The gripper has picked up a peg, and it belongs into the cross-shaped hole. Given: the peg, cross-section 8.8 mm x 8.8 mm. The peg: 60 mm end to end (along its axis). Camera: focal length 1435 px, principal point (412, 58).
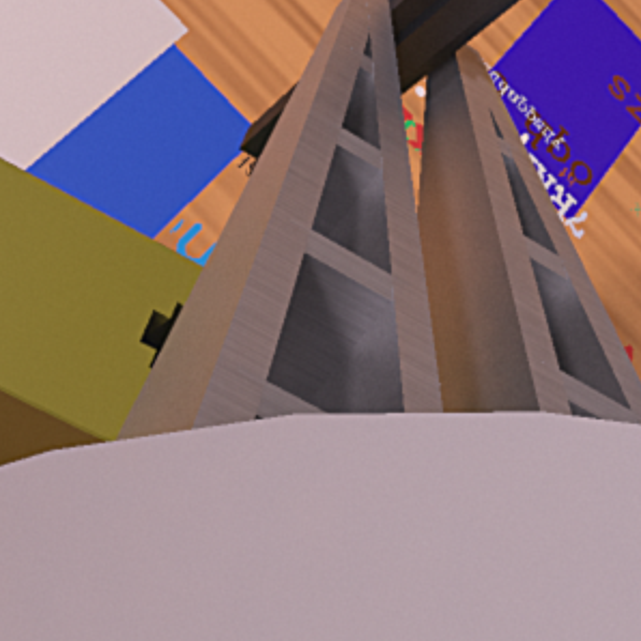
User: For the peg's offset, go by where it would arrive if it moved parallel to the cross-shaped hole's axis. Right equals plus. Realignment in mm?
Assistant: -4.6 mm
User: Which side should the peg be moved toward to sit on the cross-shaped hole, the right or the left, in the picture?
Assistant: left
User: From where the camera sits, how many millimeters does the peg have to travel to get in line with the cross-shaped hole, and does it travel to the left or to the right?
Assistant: 4.6 mm, to the left
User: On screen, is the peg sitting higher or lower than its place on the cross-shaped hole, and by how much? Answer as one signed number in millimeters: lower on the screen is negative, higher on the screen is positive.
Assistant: +21.8 mm
